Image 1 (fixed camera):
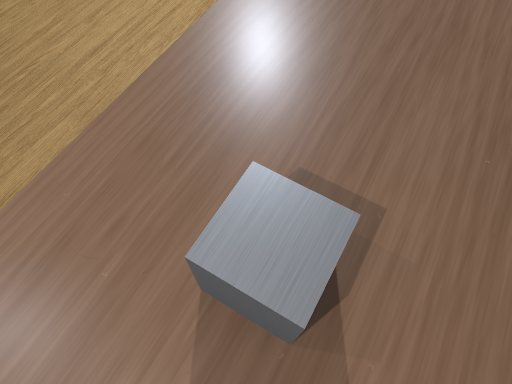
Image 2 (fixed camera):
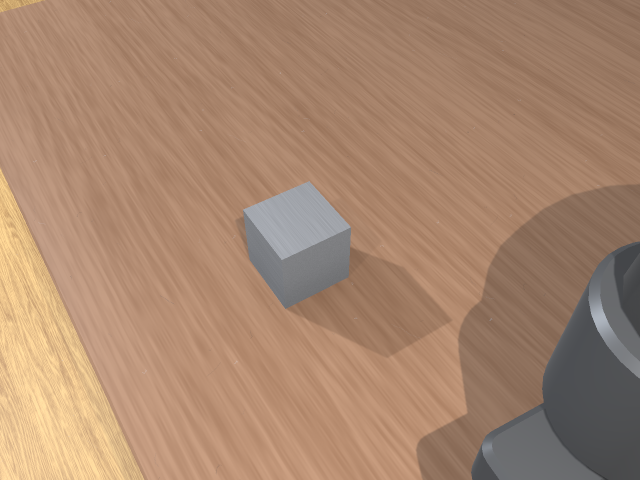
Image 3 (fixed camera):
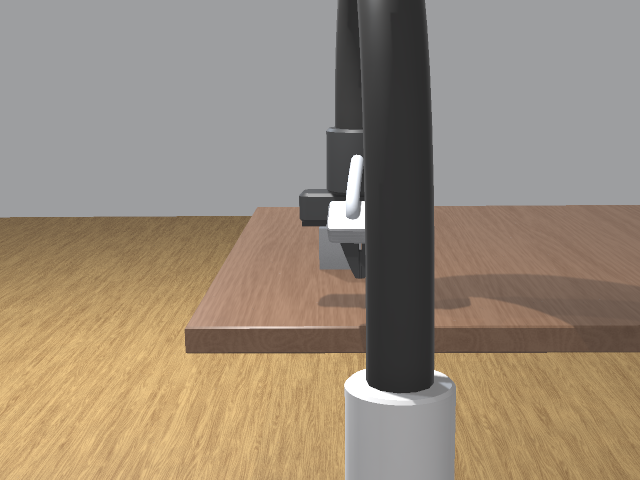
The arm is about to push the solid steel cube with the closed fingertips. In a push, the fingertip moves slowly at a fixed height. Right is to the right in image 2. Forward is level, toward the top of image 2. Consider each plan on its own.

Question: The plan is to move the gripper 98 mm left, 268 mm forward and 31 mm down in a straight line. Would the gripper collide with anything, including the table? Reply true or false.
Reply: false

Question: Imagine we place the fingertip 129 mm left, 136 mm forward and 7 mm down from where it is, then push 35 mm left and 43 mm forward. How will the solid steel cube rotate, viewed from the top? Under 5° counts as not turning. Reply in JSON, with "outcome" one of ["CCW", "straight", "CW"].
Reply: {"outcome": "CW"}

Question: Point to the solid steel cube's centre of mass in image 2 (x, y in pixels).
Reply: (297, 244)

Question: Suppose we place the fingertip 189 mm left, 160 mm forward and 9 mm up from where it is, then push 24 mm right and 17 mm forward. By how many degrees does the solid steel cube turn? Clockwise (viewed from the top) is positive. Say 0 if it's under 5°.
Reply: 0

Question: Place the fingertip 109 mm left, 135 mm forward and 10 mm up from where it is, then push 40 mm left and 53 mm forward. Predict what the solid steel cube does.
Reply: It slides along with almost no turn.

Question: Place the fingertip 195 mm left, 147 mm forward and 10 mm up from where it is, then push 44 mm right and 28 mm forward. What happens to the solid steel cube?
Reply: It slides, and turns counterclockwise by about 10° (seen from above).

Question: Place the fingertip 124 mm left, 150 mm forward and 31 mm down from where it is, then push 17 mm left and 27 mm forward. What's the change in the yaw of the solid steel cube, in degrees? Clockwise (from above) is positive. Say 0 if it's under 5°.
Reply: 0
